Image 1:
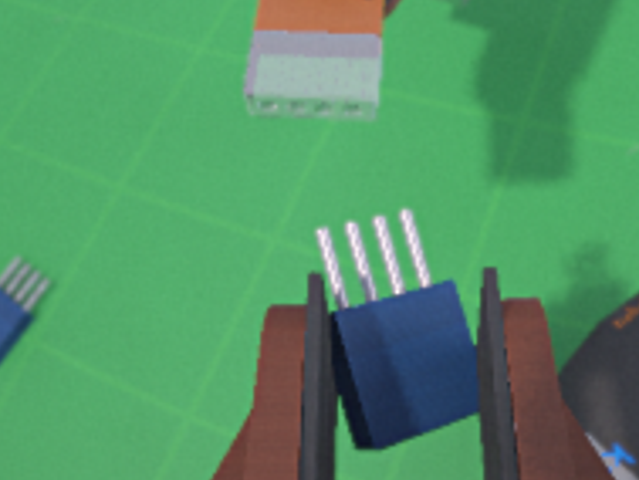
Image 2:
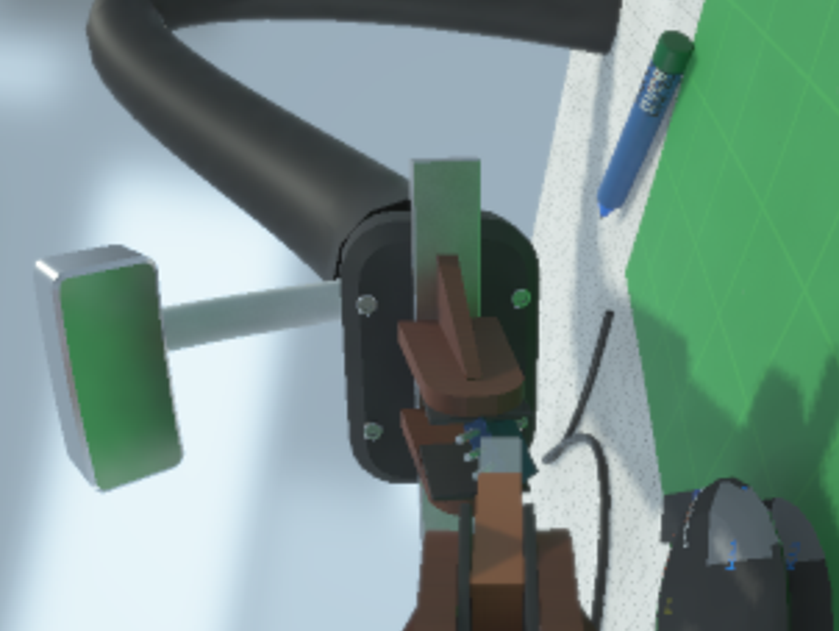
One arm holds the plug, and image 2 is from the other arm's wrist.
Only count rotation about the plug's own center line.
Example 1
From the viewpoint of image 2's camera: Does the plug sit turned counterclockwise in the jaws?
yes
